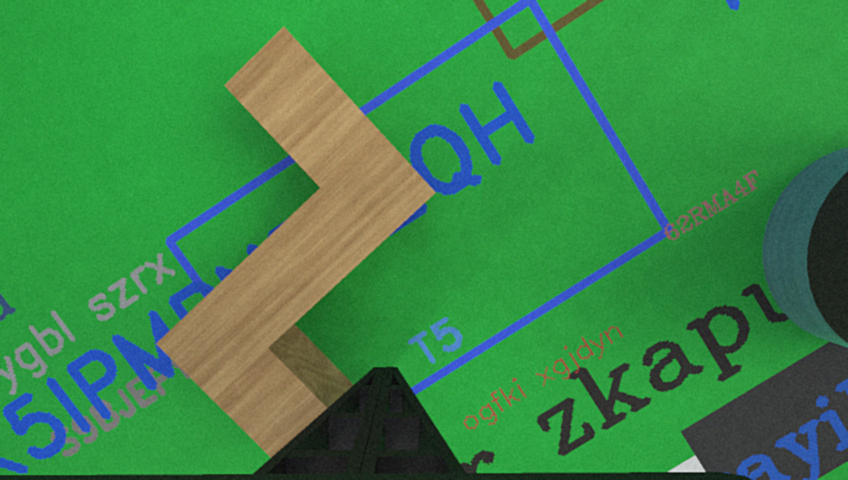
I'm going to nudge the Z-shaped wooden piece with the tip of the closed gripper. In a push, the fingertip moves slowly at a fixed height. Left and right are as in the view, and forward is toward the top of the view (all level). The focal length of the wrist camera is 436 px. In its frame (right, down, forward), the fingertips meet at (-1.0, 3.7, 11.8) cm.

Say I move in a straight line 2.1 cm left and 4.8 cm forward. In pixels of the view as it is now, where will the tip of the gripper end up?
(305, 199)

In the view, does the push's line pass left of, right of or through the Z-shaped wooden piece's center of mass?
Right of it

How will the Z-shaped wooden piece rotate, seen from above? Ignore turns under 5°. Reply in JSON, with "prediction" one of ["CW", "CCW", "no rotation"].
{"prediction": "CCW"}
